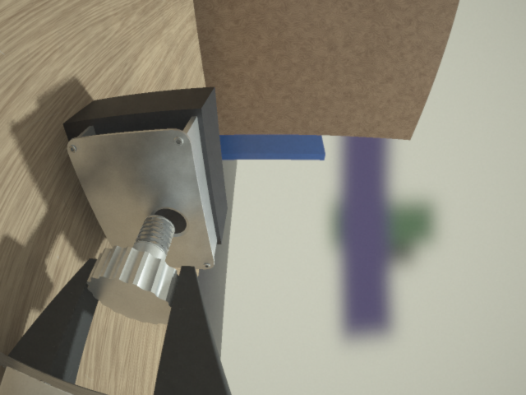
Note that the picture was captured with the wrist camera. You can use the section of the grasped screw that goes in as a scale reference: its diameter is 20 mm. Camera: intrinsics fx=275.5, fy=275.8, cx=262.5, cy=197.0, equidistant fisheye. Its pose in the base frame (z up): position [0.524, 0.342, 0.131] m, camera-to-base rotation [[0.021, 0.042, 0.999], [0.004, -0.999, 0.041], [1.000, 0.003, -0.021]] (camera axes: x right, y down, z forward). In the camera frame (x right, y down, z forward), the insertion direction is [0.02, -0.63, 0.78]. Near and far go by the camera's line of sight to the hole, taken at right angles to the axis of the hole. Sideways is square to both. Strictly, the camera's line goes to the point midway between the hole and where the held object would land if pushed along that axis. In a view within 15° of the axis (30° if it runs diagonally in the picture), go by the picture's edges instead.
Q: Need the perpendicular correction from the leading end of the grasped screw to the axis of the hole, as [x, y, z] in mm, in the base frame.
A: [-0.3, 0.4, 5.8]
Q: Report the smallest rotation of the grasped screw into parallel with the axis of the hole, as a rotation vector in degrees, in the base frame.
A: [-1, 1, -3]
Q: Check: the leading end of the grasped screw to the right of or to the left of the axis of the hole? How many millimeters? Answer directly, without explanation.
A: left, 4.8 mm
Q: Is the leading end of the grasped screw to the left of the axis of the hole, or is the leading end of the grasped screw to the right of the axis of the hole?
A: left
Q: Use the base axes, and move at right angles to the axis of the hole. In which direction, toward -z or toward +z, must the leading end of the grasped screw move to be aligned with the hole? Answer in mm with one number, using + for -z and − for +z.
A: -5.8
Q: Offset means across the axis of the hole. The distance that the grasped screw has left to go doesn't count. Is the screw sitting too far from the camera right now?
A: Yes
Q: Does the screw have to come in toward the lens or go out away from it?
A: in
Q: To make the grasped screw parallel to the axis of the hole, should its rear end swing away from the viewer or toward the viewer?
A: toward
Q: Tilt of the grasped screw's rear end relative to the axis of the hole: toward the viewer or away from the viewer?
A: away
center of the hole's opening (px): (169, 222)
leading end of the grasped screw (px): (159, 225)
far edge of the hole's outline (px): (165, 232)
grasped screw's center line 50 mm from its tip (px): (132, 300)
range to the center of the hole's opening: 16.6 cm
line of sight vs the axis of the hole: 48°
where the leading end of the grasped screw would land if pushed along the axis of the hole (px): (160, 222)
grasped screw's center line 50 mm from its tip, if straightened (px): (133, 298)
